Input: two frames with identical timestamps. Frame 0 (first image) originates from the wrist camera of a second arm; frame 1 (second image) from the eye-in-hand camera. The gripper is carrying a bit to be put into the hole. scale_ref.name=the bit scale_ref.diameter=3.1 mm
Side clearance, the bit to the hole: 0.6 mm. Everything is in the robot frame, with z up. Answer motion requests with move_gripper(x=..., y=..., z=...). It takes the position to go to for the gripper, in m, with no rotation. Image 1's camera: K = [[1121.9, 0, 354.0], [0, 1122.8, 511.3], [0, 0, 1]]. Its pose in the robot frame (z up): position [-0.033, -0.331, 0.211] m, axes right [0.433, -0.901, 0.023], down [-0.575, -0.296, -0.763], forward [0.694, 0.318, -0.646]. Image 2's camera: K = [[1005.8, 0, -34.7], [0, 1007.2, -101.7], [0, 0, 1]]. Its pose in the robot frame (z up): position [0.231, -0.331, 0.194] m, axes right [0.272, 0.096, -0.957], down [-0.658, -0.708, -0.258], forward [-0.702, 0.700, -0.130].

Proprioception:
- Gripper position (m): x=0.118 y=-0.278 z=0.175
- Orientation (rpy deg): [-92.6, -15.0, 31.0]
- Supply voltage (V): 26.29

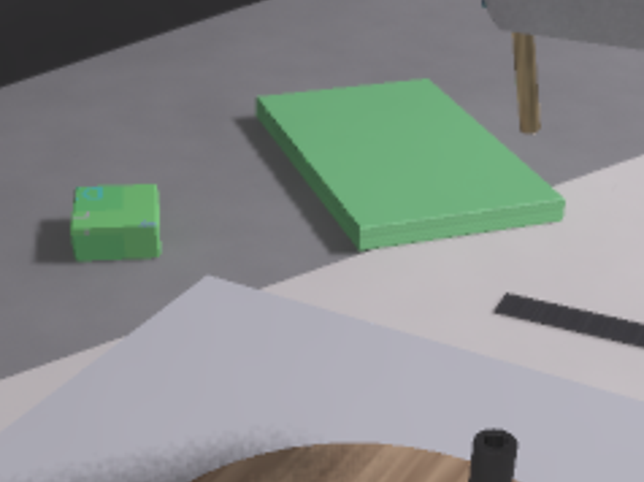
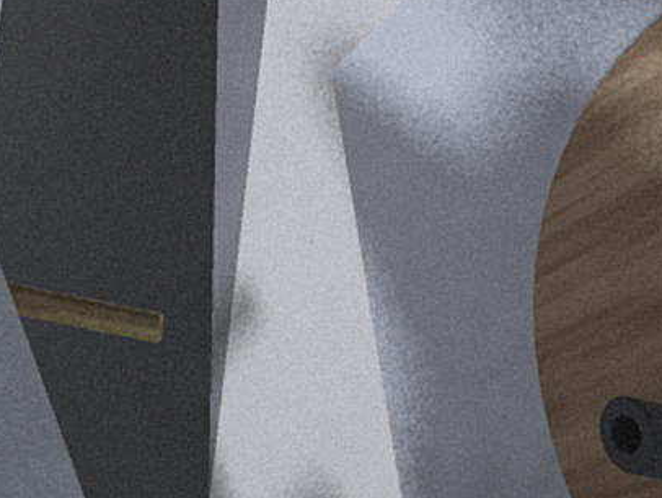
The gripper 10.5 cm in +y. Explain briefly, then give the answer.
Now at x=0.118 y=-0.278 z=0.175
Move by x=0.000 y=0.105 z=0.000
x: 0.118 + 0.000 = 0.118
y: -0.278 + 0.105 = -0.173
z: 0.175 + 0.000 = 0.175
Final answer: move_gripper(x=0.118, y=-0.173, z=0.175)
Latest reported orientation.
[-92.6, -15.0, 31.0]
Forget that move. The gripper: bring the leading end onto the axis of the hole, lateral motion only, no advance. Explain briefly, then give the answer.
Now at x=0.118 y=-0.278 z=0.175
Move by x=0.000 y=-0.001 z=0.000
x: 0.118 + 0.000 = 0.118
y: -0.278 - 0.001 = -0.279
z: 0.175 + 0.000 = 0.175
Final answer: move_gripper(x=0.118, y=-0.279, z=0.175)
